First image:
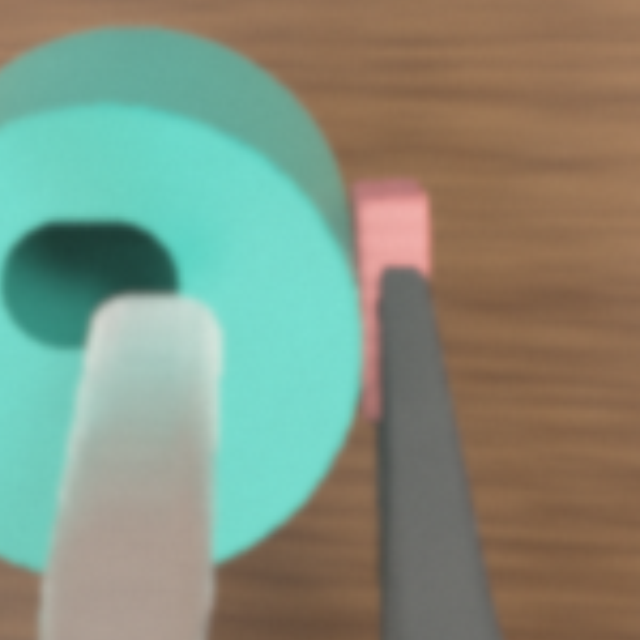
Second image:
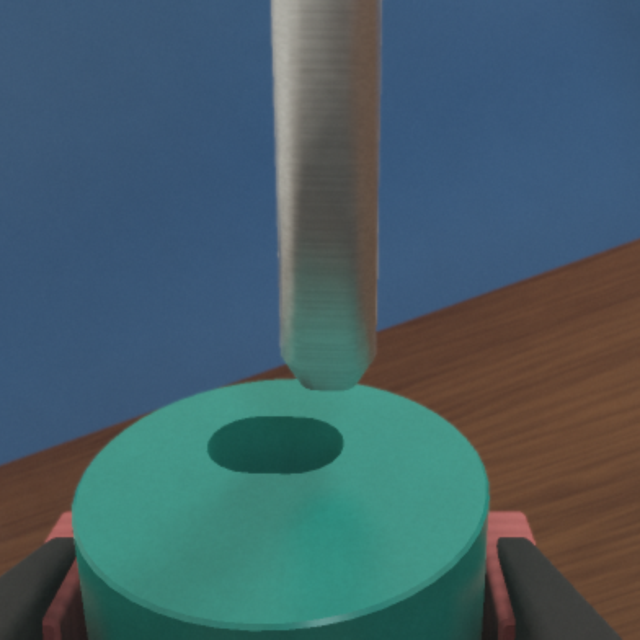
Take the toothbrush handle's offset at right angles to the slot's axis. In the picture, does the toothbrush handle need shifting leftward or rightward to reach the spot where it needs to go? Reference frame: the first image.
It needs shifting leftward.
